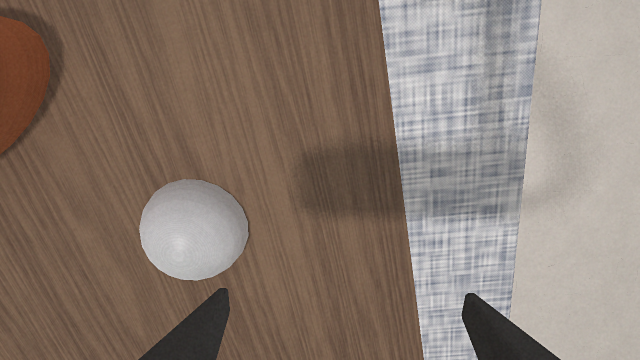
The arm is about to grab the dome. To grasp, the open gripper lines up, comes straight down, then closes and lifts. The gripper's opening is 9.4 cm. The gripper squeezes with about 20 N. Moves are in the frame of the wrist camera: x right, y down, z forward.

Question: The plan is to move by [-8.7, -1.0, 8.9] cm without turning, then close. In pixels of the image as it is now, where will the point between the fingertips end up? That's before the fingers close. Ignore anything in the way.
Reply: [199, 240]

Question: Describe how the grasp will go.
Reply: It's held firmly, and lifts cleanly.

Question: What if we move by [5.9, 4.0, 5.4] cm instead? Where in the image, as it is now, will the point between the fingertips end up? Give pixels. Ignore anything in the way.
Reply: [447, 343]

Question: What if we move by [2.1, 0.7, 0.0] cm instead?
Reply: [397, 320]
